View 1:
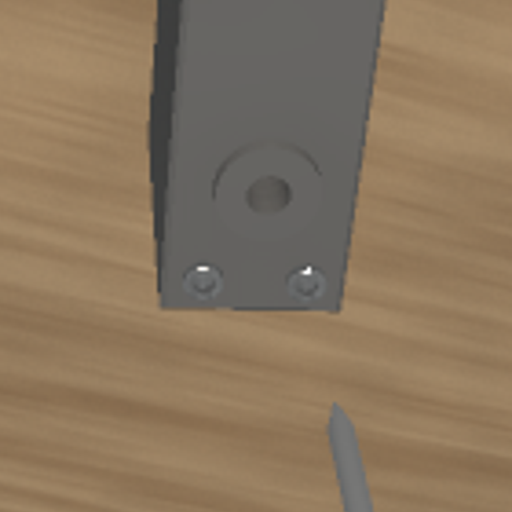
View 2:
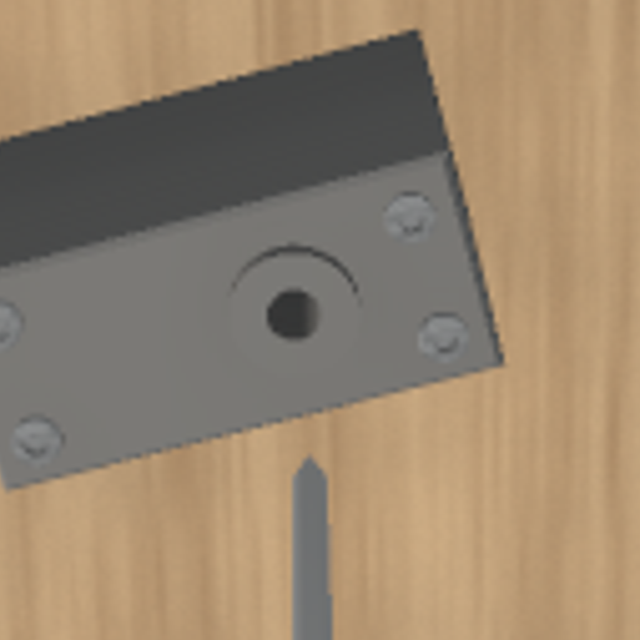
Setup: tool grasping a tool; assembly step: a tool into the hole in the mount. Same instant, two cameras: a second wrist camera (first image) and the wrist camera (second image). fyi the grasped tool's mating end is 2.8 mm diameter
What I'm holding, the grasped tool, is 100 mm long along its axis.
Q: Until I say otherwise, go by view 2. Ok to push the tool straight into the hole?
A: Not yet. Move the tool 1 mm left and 4 mm away from the camera. Then guide it straight in.
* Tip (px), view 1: (334, 403)
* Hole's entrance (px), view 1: (268, 195)
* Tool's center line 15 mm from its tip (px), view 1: (355, 496)
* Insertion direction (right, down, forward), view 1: [-0.19, -0.54, 0.82]
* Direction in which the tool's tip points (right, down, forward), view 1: [-0.19, -0.54, 0.82]
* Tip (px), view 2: (309, 457)
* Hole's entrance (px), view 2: (293, 315)
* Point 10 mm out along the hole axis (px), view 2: (294, 355)
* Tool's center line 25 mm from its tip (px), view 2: (312, 615)
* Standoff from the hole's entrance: 40 mm
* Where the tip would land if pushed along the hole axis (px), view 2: (306, 281)
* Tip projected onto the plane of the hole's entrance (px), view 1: (293, 211)
